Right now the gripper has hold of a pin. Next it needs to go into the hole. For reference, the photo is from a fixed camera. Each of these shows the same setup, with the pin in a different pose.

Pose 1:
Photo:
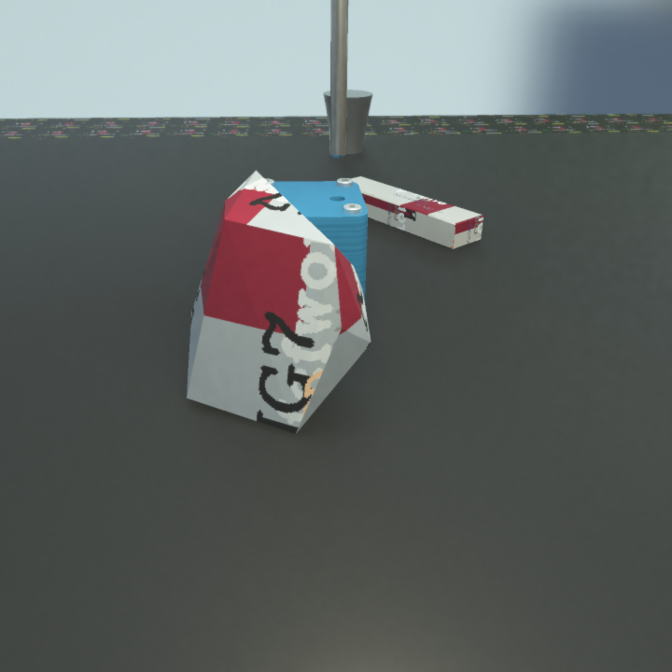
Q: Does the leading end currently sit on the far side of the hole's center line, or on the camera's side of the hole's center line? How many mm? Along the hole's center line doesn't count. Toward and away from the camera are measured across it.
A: 0 mm
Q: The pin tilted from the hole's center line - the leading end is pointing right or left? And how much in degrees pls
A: 0.0 degrees
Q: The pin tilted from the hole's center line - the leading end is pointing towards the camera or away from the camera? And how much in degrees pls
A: 0.0 degrees
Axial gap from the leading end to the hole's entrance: 16 mm

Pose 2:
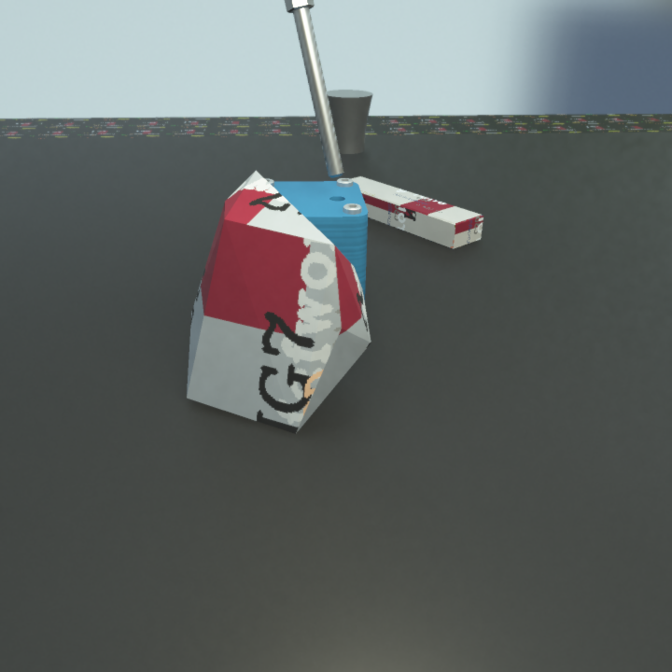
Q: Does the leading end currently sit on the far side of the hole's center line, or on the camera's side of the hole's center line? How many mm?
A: Camera's side, 2 mm
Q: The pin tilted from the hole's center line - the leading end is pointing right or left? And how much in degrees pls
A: Right, 13.0 degrees
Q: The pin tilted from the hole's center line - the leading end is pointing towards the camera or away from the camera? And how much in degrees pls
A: Towards, 11.5 degrees
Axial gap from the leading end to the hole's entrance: 9 mm

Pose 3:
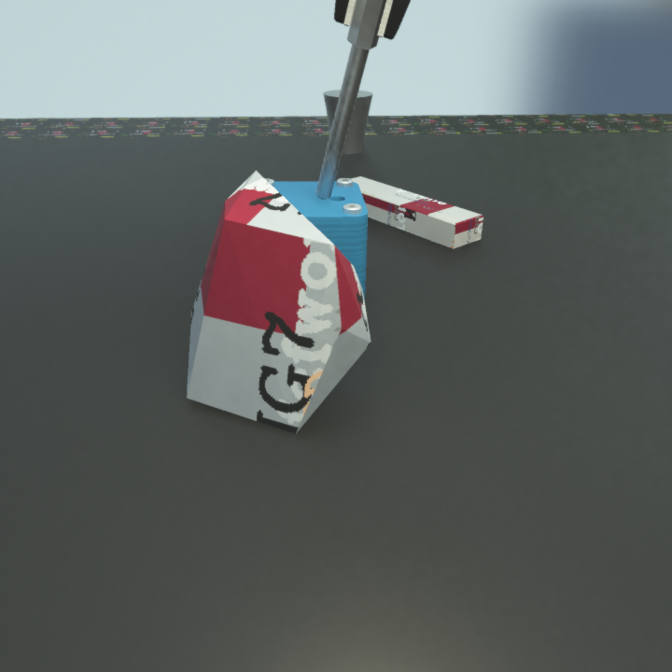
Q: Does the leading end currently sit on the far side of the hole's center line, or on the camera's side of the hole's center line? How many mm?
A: Camera's side, 1 mm
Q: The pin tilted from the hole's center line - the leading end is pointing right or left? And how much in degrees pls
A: Left, 12.6 degrees
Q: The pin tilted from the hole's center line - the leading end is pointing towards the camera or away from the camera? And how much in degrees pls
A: Away, 14.7 degrees
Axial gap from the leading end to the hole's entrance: 1 mm

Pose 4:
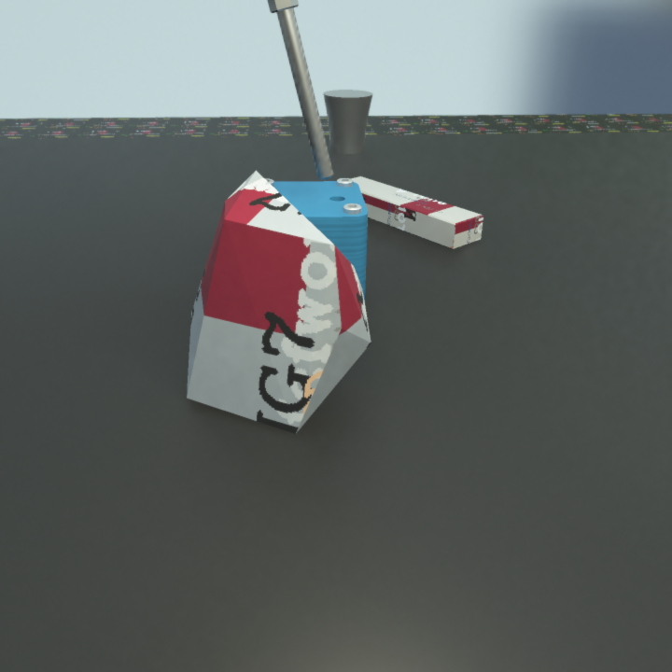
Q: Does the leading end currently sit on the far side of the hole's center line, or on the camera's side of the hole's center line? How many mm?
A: Camera's side, 2 mm
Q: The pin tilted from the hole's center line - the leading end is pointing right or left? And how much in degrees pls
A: Right, 14.1 degrees
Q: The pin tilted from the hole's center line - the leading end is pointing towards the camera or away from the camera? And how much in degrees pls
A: Towards, 2.4 degrees
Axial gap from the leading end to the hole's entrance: 8 mm

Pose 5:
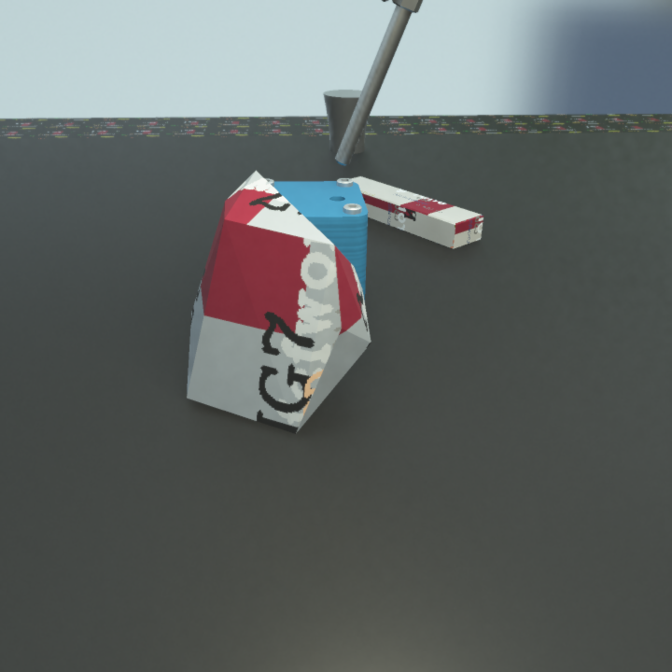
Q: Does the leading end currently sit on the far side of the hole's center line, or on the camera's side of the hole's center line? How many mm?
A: Far side, 7 mm
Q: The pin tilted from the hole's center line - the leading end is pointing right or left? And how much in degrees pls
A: Left, 21.0 degrees
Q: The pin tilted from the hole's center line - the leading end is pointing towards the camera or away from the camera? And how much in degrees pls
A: Away, 4.2 degrees
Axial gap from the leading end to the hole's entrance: 11 mm

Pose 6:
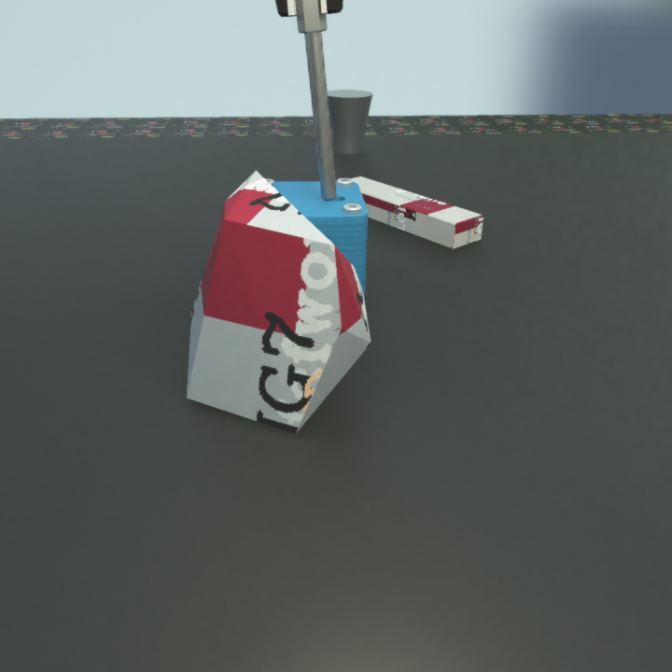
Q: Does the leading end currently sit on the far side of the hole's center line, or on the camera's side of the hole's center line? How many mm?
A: Camera's side, 3 mm
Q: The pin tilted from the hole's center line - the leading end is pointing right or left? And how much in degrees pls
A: Right, 5.8 degrees
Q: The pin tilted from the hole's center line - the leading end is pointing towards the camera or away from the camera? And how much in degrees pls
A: Towards, 1.1 degrees
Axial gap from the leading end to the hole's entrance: 1 mm
